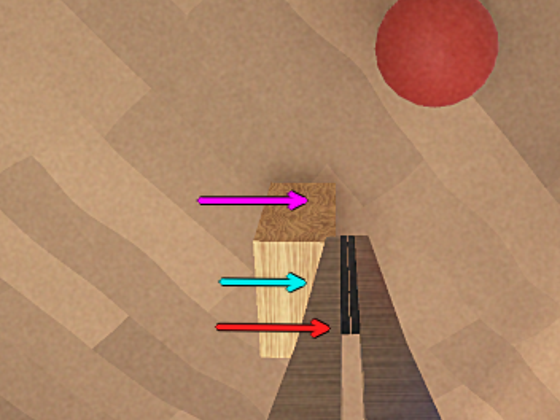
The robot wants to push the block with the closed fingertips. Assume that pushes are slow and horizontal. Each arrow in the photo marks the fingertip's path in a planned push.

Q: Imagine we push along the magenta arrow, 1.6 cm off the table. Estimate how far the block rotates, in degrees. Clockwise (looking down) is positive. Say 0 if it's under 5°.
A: 36
